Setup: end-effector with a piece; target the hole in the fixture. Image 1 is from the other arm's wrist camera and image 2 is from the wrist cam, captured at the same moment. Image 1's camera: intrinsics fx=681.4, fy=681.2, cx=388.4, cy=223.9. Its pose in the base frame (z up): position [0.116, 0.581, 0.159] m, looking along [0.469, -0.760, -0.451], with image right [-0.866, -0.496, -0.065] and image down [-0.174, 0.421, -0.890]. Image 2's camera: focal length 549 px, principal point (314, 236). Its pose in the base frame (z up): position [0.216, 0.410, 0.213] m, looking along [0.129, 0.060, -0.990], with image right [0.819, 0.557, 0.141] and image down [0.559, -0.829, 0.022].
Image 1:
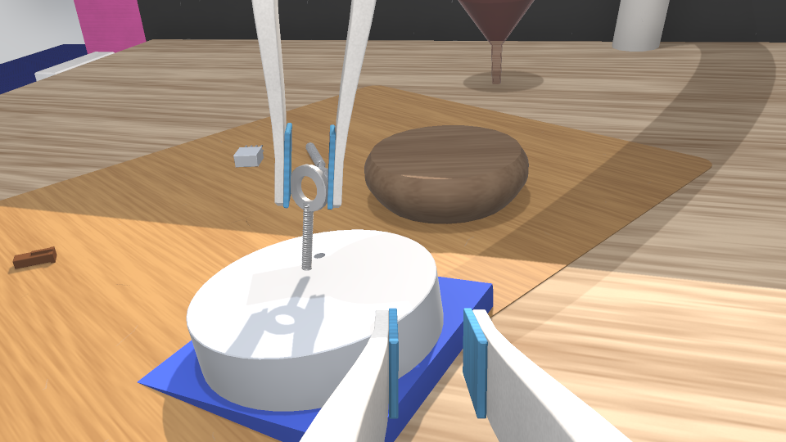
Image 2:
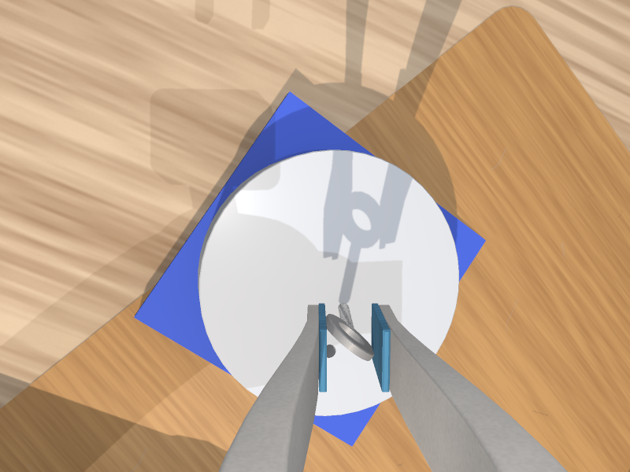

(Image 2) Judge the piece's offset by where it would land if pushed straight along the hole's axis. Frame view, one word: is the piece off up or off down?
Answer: up
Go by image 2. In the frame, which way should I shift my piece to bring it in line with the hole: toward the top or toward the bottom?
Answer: bottom
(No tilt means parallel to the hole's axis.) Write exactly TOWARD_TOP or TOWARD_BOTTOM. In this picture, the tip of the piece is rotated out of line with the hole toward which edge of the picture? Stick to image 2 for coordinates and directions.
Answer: TOWARD_TOP
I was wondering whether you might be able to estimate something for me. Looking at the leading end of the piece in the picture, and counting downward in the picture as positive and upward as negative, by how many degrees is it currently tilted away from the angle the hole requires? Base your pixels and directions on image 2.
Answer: -2°
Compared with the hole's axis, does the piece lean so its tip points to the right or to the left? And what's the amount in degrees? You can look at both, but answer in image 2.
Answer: 13° right
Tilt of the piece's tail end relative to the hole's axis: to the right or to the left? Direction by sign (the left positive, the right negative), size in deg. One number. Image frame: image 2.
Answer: 13
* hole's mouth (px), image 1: (319, 255)
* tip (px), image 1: (306, 268)
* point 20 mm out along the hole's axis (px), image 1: (309, 210)
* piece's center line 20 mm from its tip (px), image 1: (308, 219)
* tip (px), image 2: (343, 308)
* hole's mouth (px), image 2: (329, 351)
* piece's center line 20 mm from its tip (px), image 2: (346, 324)
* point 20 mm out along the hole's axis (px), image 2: (345, 369)
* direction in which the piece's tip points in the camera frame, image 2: [0.00, -0.12, 0.99]
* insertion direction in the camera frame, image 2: [-0.23, -0.08, 0.97]
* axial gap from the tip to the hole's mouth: 0.0029 m
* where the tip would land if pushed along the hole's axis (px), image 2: (341, 306)
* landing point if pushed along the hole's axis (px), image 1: (308, 275)
